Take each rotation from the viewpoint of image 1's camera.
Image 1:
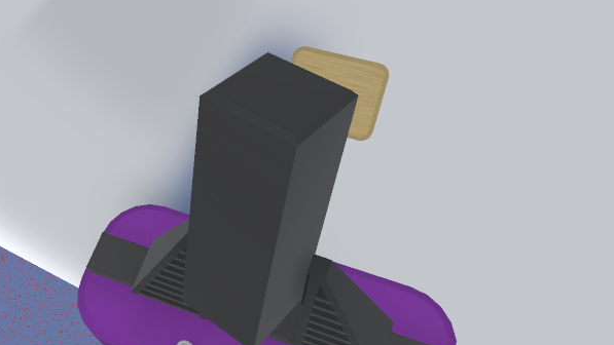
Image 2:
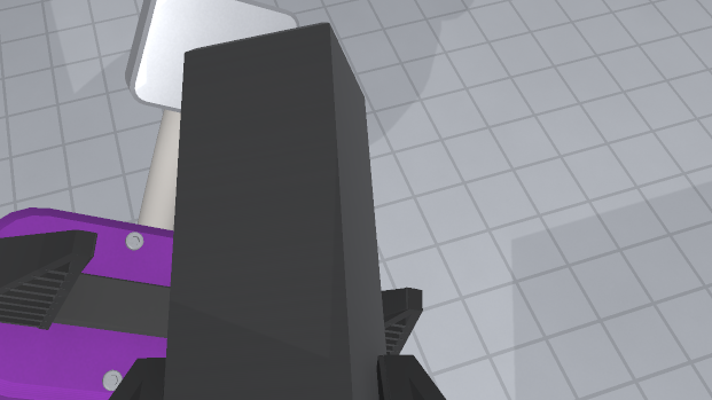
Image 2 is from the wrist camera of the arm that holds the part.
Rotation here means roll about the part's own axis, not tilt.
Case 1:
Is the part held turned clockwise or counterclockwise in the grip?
Clockwise
